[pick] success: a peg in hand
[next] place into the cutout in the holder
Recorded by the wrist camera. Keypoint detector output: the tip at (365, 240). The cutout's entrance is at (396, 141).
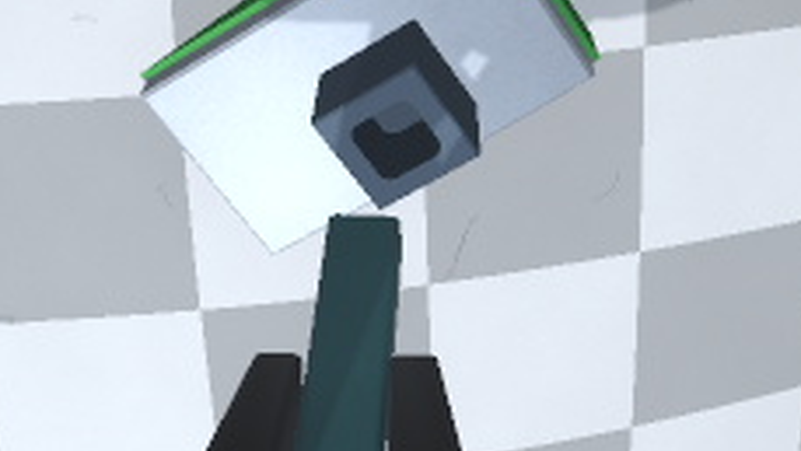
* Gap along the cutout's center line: 21.9 mm
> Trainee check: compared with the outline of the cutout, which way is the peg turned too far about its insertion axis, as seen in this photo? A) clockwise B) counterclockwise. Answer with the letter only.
A
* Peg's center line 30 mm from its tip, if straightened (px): (351, 401)
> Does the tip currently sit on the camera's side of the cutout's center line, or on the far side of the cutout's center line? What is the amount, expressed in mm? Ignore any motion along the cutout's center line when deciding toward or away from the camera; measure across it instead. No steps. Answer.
Far side, 2.1 mm
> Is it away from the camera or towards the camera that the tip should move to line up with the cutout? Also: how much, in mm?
Towards, 2.1 mm
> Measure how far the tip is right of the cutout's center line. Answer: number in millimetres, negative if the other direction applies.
-3.1
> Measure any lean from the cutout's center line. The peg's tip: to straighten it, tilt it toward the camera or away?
Away, by 11.5°.
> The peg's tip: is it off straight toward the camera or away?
Toward, by 11.5°.
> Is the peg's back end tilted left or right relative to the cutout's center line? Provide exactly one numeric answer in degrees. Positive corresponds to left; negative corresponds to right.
+1.3
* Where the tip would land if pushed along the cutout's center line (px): (372, 152)
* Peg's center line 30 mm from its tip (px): (342, 438)
